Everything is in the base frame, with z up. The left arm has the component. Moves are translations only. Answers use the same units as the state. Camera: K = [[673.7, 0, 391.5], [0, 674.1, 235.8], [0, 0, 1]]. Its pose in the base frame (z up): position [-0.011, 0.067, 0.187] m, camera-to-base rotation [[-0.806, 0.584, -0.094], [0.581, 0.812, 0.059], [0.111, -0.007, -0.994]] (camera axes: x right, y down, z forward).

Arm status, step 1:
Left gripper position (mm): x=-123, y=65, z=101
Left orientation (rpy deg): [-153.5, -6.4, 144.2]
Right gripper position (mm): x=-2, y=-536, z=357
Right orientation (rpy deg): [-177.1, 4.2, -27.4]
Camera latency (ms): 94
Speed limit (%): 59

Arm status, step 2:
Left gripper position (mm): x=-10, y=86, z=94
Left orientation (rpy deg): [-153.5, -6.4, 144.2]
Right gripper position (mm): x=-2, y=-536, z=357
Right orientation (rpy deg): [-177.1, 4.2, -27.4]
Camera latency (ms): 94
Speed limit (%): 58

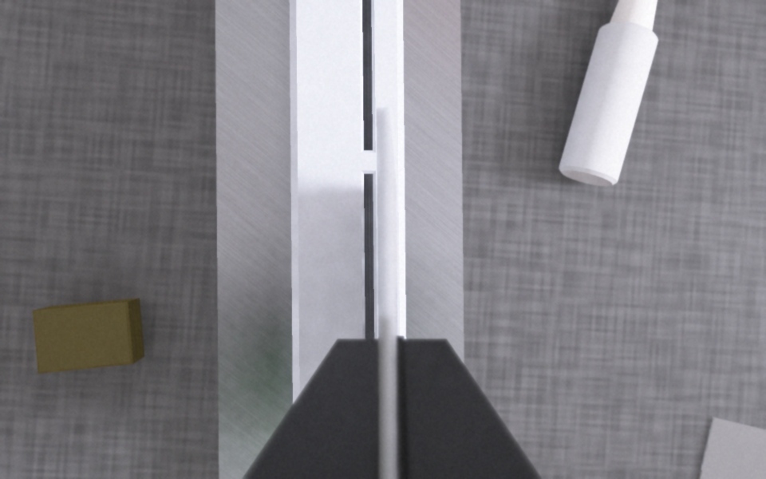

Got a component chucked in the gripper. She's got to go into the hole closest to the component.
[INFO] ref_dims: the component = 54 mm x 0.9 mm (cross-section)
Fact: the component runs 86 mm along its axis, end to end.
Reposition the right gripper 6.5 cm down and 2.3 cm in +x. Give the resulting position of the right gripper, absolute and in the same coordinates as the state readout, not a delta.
x=21, y=-536, z=292
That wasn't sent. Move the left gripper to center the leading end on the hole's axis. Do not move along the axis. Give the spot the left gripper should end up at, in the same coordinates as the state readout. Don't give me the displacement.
x=-7, y=81, z=94
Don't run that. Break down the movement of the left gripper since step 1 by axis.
x=113, y=21, z=-7
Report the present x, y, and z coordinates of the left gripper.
x=-10, y=86, z=94
